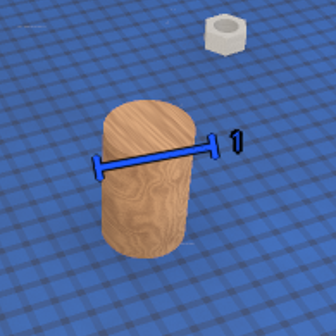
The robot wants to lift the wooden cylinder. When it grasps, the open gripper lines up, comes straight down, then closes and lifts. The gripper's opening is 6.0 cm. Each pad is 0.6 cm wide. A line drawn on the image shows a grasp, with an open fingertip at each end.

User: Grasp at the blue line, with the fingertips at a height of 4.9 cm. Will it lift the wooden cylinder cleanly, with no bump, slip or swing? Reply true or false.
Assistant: true
